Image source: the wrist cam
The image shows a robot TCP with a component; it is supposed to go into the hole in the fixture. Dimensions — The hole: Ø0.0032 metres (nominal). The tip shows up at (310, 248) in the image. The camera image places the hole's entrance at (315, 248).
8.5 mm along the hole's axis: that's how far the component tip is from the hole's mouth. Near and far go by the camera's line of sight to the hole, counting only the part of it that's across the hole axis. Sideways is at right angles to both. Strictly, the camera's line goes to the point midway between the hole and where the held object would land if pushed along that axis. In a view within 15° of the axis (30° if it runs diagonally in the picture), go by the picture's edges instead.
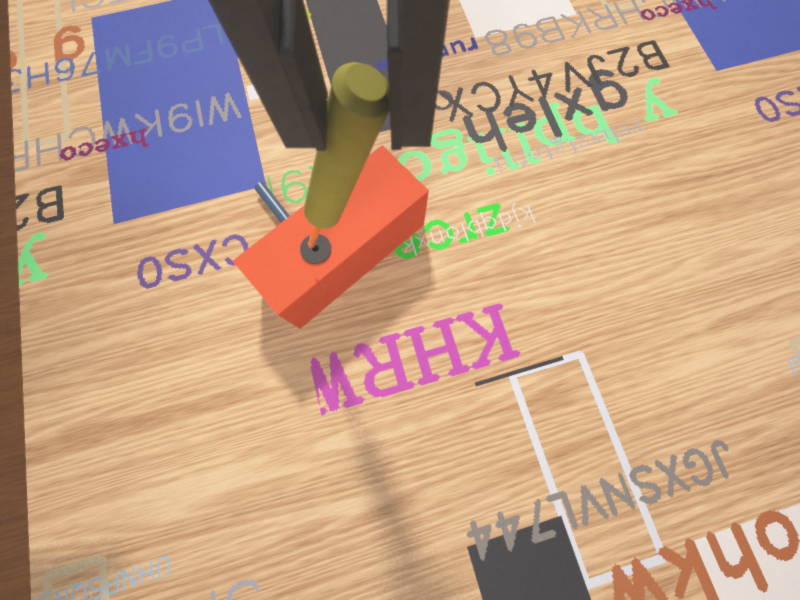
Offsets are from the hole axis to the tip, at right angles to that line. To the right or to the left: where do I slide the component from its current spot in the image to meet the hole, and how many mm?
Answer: To the right, 1.8 mm
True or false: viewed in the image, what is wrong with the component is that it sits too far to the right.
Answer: False
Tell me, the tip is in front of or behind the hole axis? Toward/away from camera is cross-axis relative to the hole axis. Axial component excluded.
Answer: in front
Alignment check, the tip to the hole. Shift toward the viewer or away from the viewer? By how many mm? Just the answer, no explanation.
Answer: away, 2.9 mm
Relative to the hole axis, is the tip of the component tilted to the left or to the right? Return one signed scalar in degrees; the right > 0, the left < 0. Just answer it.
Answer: -16
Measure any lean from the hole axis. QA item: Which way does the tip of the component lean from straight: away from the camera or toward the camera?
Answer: The tip leans 12° away from the camera.
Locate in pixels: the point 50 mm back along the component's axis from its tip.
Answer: (331, 186)
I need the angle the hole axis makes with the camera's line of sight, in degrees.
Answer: 25°
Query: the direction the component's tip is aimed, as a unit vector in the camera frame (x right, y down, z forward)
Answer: [-0.34, 0.22, 0.92]
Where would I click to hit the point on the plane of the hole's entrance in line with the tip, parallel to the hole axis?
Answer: (315, 255)
